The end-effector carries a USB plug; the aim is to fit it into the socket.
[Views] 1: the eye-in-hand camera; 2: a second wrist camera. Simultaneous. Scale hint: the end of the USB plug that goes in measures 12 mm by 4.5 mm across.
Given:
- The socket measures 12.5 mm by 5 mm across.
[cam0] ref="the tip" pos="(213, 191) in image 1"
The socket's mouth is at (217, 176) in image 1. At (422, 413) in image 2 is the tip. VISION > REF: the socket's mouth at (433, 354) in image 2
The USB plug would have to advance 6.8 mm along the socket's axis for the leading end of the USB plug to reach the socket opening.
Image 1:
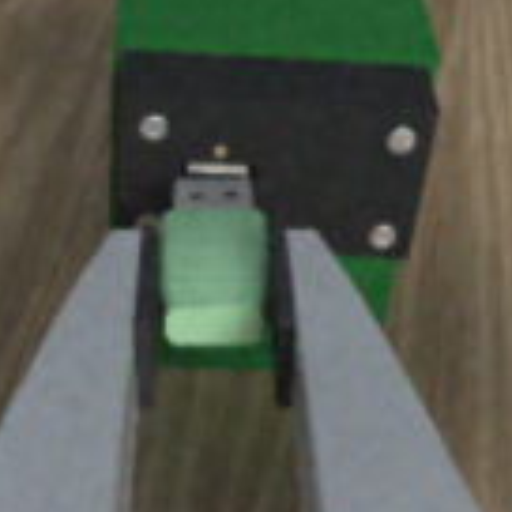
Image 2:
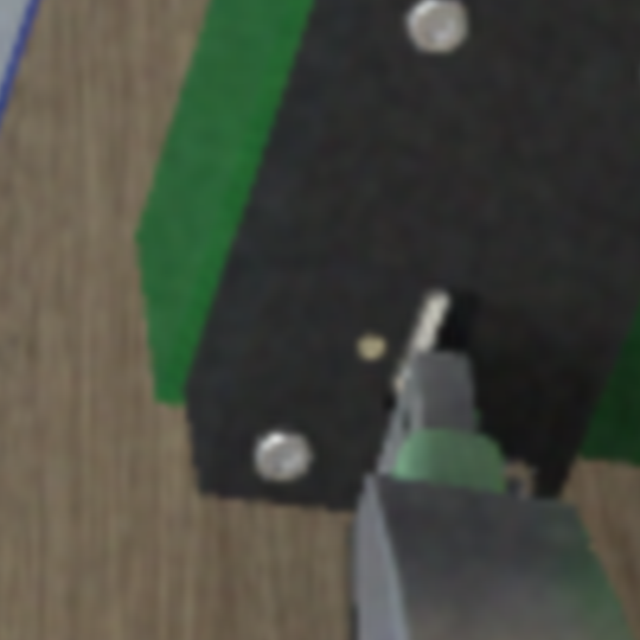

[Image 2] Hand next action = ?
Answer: Tilt the USB plug's tail end 7 degrees right and 3 degrees away from the camera, pivoting on its tip. Roll it 4 degrees clockwise, as seen from its tail end. Move the USB plug 2.2 mm right. Then slide it straight in.
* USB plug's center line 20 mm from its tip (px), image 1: (213, 255)
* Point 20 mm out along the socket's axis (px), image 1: (219, 252)
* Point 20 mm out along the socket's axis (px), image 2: (485, 518)
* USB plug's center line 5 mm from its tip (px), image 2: (426, 453)
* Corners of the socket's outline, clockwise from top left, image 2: (428, 285), (486, 294), (438, 420), (381, 412)
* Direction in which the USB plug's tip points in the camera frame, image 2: [-0.12, -0.38, 0.92]
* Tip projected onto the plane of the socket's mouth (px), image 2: (407, 360)
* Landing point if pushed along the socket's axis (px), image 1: (212, 166)
